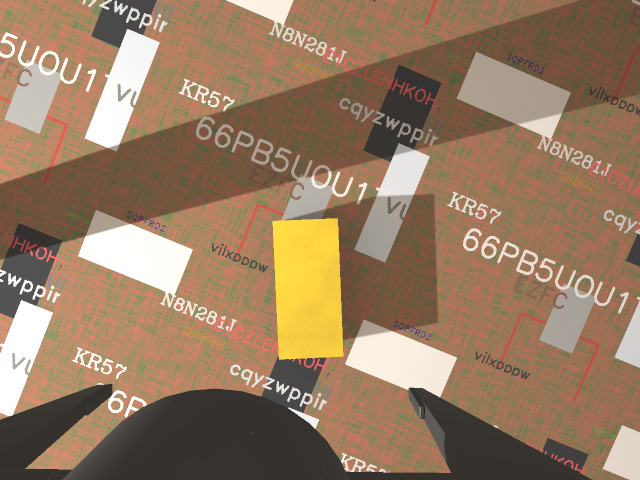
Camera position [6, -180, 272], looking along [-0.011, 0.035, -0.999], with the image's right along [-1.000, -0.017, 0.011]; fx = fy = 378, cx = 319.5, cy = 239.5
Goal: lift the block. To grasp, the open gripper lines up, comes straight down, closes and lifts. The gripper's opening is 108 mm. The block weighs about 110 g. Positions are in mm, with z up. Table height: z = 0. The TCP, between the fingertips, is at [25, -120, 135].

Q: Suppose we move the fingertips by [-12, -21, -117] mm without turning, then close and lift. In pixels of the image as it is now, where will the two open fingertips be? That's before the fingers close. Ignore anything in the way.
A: [224, 283] and [385, 285]

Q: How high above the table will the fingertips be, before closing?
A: 19 mm

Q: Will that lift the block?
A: Yes.
